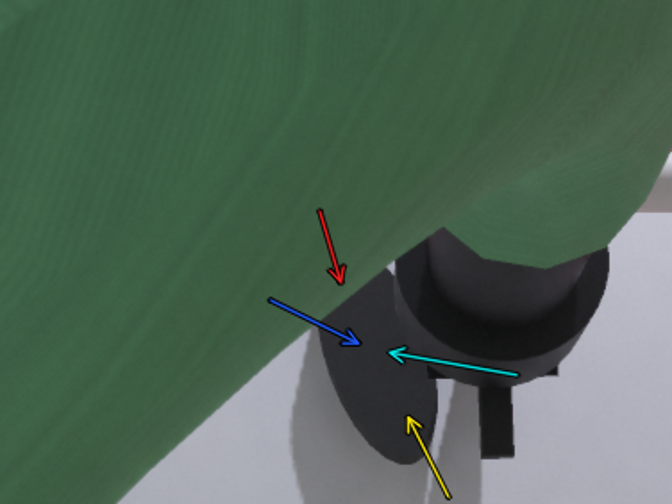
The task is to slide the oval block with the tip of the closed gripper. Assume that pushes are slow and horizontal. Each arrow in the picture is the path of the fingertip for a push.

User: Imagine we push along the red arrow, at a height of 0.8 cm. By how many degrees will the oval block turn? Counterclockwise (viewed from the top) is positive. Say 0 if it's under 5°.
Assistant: 0
